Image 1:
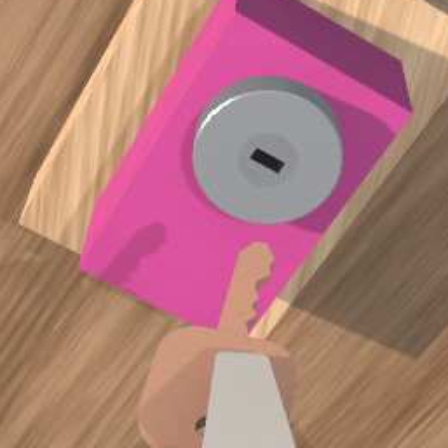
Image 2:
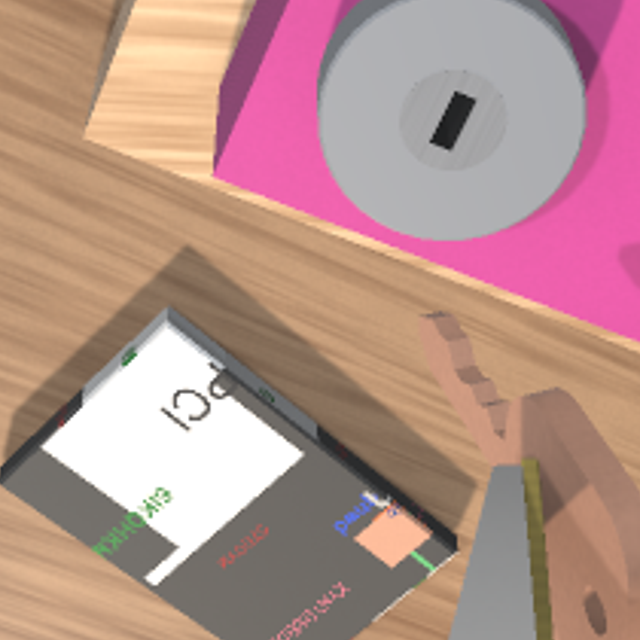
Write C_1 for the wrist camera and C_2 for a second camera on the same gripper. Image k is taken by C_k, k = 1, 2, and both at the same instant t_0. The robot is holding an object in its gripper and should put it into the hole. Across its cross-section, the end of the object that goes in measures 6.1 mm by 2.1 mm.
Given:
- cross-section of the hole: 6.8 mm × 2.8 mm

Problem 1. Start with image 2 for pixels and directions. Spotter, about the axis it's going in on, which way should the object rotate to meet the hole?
Clockwise
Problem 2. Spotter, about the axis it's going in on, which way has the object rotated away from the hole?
Counterclockwise
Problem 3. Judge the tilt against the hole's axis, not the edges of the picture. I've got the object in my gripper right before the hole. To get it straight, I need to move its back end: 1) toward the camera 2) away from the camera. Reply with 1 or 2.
1
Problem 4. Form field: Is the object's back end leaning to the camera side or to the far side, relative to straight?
The back end leans 12.8° to the far side.
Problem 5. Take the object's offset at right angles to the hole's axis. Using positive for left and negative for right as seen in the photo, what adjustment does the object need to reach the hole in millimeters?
-5.7 mm
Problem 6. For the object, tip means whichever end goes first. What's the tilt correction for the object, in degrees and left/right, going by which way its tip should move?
17.1° right
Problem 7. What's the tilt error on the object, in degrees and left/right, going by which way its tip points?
17.1° left
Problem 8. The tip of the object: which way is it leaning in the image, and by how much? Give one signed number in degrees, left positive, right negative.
17.1°
